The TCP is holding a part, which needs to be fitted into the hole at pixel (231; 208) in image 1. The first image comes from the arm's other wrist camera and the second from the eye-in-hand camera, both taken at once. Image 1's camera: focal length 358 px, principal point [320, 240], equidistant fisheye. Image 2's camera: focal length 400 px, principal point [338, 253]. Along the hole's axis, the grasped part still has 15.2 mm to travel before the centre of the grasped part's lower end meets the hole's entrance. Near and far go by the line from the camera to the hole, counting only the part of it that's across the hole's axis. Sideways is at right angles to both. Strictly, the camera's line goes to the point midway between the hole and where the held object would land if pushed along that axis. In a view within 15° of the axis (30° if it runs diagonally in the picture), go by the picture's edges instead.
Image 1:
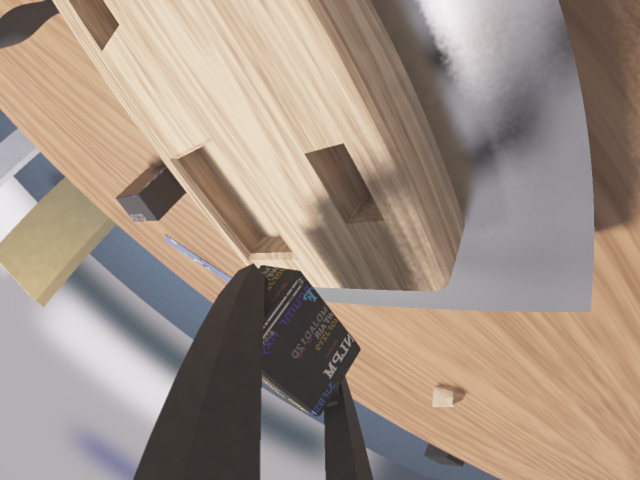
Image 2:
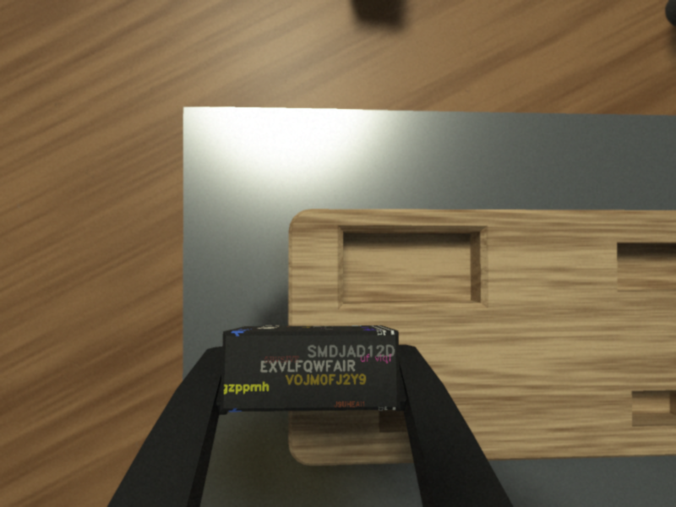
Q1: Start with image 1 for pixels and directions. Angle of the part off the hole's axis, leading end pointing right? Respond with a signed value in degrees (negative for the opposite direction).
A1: +3
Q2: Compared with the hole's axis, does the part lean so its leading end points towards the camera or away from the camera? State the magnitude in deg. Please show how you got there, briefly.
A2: Leading end at [315, 307]
30 mm back along its center line: [264, 380]
If it were straight, that would be at [271, 383]
The difference has a component of 2.8 px away from the camera
At about 0.85 px/mm, that's 2.8 / 0.85 = 3.3 mm
Its rear end leans asin(3.3 / 30) = 6° that way, so its leading end points towards the camera
So: 6° towards
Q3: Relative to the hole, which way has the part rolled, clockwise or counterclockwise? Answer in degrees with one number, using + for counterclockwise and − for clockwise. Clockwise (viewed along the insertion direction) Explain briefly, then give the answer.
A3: Across its leading end, its midline runs from [282, 267] to [341, 340]
Matched to the hole, that would run from [282, 267] to [342, 340]
So it's rolled about 0°
So: 0
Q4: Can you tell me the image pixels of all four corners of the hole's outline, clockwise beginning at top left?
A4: [173, 162], [210, 144], [291, 255], [248, 256]
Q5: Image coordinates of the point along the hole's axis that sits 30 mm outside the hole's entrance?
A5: [180, 267]
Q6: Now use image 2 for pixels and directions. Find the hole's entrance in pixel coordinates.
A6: [413, 267]
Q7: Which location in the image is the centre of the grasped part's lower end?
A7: [314, 355]
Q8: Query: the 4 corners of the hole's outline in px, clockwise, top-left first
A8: [343, 230], [482, 231], [483, 303], [343, 304]
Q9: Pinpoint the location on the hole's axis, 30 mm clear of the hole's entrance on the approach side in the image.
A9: [438, 269]
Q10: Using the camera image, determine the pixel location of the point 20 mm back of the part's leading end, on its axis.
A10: [312, 364]
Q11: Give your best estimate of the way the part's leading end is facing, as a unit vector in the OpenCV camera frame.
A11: [-0.03, 0.13, 0.99]
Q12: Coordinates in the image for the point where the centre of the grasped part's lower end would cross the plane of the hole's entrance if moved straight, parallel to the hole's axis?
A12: [314, 345]
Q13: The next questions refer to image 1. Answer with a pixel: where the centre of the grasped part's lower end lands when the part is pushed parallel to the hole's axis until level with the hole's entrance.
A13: [333, 274]
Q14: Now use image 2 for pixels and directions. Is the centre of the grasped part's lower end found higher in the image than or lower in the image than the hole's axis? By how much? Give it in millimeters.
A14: 27.5 mm lower
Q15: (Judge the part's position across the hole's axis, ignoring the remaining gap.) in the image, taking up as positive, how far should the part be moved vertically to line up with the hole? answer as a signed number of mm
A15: +27.5 mm
